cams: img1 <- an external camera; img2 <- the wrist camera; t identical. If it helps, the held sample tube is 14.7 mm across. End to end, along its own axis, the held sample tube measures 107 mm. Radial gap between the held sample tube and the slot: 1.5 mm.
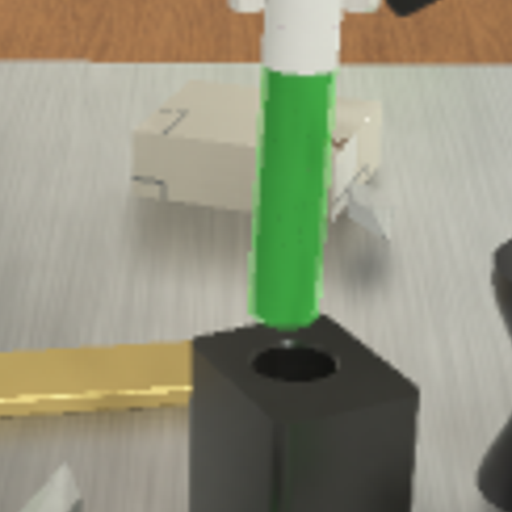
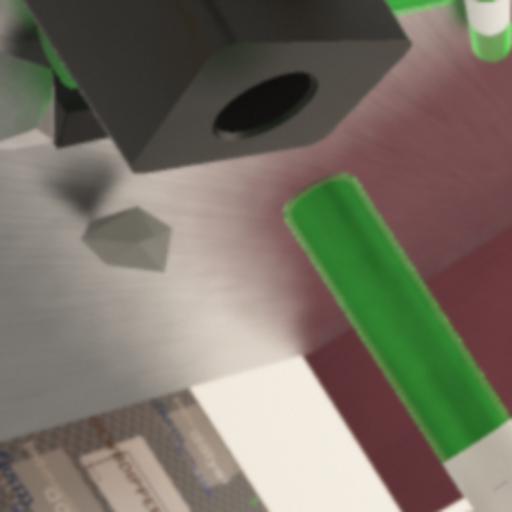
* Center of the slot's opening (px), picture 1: (294, 360)
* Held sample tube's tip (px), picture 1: (282, 316)
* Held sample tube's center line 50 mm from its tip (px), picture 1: (298, 81)
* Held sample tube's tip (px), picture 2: (317, 194)
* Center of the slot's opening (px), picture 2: (266, 107)
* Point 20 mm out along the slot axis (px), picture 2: (330, 209)
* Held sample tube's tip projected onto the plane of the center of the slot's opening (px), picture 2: (274, 125)
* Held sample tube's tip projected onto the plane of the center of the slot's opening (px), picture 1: (280, 378)

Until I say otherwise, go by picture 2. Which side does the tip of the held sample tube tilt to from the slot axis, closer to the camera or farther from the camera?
Farther

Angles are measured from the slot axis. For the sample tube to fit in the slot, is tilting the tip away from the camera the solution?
No

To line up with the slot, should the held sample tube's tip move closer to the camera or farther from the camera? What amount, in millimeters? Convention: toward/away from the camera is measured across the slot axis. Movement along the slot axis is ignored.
Closer, 9 mm

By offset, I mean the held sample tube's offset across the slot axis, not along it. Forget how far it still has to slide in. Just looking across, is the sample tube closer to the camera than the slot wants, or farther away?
farther away

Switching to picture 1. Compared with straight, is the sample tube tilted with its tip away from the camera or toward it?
It's tilted with its tip toward the camera.

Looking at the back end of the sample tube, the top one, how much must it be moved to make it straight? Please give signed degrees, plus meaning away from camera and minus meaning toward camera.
-3°
